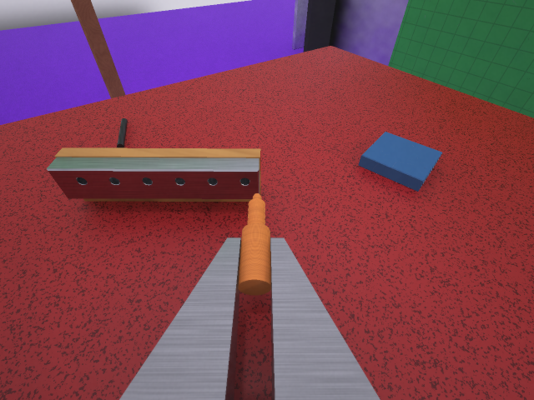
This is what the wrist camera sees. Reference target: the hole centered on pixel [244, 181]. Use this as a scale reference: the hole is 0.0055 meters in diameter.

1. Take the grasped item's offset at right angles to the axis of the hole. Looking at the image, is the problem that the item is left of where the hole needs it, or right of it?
It's right of it.
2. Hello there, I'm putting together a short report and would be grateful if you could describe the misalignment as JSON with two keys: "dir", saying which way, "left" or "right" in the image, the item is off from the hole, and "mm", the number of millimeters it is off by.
{"dir": "right", "mm": 7}
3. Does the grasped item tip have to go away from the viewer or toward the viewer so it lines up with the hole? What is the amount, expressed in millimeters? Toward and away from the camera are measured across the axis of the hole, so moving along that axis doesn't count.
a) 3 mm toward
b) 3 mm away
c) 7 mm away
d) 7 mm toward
b
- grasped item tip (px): [257, 195]
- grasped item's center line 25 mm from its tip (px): [256, 231]
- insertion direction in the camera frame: [-0.01, -0.71, 0.70]
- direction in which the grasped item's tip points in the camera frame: [-0.01, -0.71, 0.70]
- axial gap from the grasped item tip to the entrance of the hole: 14 mm
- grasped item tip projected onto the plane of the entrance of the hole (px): [257, 178]
